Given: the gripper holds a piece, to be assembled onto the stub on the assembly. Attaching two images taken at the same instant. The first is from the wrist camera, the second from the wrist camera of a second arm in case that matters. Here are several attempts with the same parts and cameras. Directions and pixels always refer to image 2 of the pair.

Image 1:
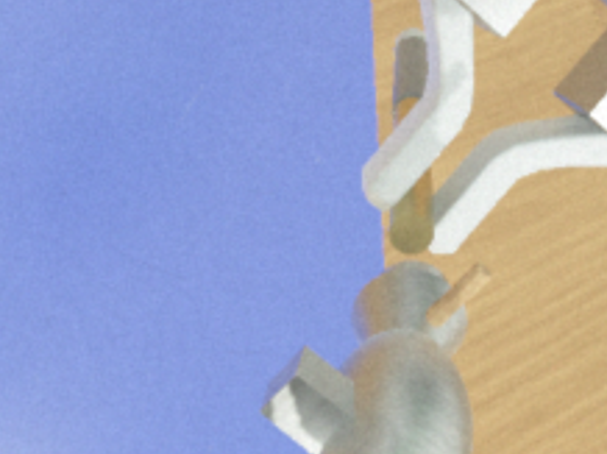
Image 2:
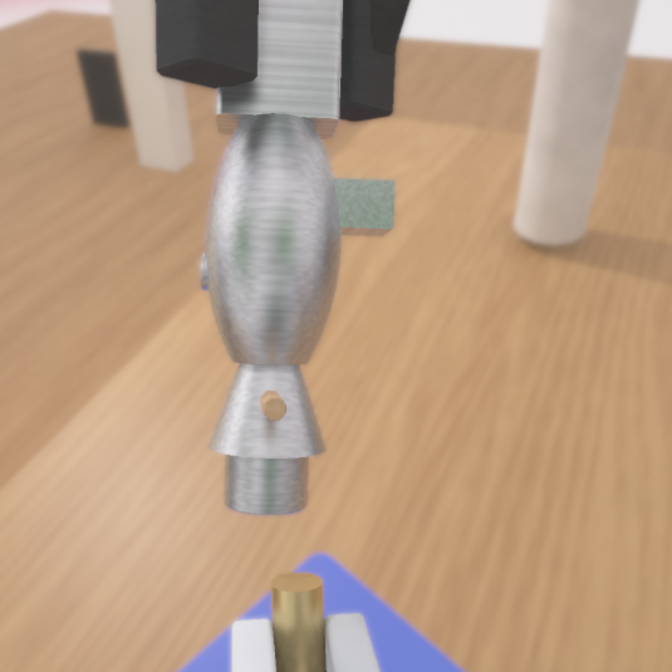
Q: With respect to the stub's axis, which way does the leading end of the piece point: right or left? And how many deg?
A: left, 4 degrees

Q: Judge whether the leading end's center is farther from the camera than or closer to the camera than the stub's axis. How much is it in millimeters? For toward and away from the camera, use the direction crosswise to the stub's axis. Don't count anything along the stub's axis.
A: farther, 3.7 mm

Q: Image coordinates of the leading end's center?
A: (265, 504)

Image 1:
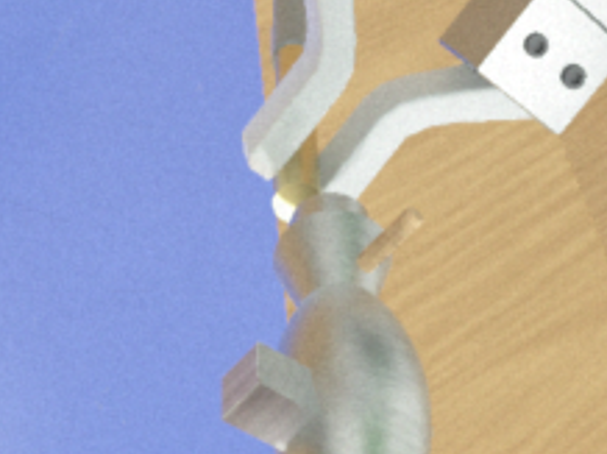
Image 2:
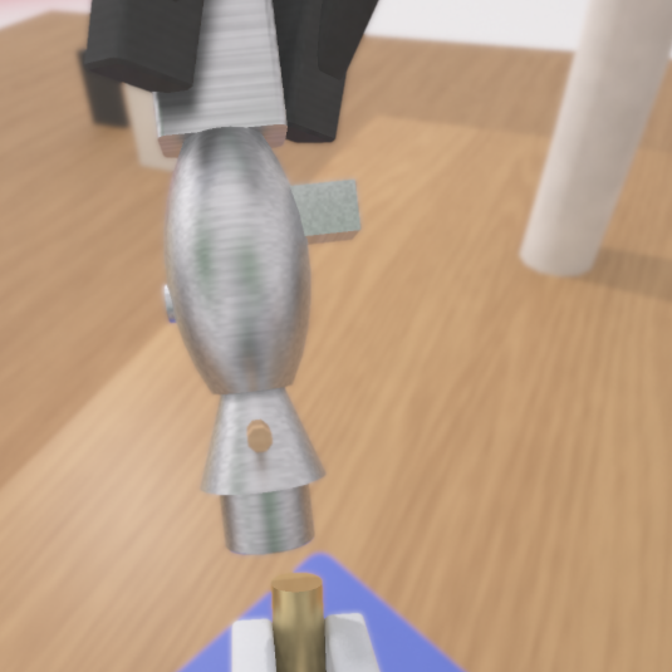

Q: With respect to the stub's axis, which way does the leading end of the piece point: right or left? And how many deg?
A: right, 4 degrees

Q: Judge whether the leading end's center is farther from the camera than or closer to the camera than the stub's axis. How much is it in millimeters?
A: closer, 2.9 mm

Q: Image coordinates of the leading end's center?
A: (270, 541)
